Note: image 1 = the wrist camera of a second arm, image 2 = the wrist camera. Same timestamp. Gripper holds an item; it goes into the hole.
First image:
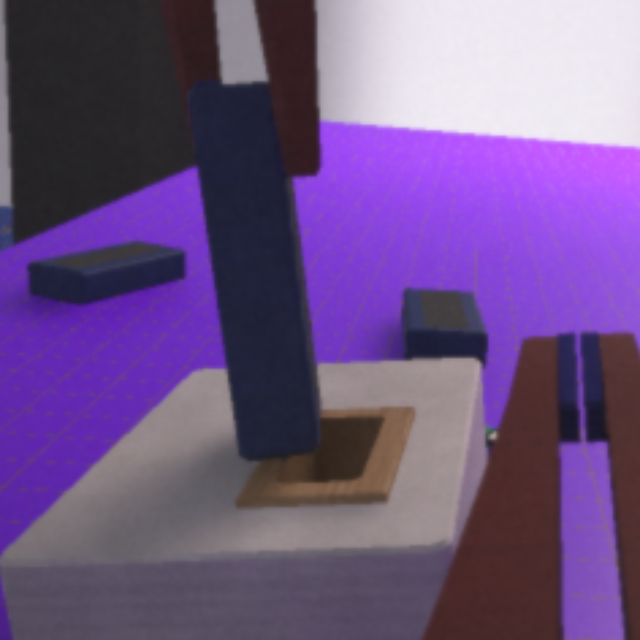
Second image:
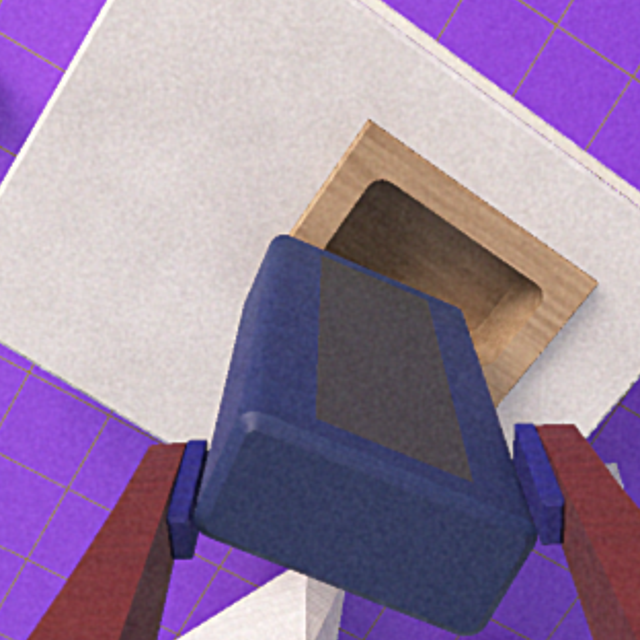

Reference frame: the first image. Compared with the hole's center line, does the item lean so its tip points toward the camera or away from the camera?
toward
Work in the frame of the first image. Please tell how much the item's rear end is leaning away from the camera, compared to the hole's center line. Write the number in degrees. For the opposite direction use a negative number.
+2
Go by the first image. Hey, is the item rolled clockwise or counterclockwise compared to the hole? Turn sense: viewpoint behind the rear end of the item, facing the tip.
counterclockwise
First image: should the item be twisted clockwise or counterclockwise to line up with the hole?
clockwise
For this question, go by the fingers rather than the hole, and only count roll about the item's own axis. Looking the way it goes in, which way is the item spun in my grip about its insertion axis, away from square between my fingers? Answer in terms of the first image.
Clockwise
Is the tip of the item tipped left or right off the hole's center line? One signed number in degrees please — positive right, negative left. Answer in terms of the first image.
+1
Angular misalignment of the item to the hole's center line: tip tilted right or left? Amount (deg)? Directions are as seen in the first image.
right, 1 degree
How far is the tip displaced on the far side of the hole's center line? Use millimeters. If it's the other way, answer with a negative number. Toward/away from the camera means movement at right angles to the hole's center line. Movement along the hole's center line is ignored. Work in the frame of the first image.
+9.9
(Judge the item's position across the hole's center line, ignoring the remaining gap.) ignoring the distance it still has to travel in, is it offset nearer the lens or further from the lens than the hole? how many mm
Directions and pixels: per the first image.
further from the lens, 9.9 mm
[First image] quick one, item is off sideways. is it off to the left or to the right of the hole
to the left
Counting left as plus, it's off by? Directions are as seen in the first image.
9.5 mm
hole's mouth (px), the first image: (334, 446)
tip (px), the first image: (283, 432)
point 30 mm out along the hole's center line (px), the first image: (318, 298)
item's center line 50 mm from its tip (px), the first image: (250, 187)
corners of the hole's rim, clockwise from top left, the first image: (312, 418), (386, 415), (360, 480), (273, 484)
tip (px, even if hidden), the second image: (353, 311)
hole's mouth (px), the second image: (434, 275)
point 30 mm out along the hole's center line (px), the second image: (462, 341)
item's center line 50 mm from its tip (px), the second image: (360, 450)
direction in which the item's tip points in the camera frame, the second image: [0.05, -0.40, 0.92]
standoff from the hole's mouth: 0.7 mm
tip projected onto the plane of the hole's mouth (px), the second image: (352, 309)
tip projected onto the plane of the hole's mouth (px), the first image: (284, 435)
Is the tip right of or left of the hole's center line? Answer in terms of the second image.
left
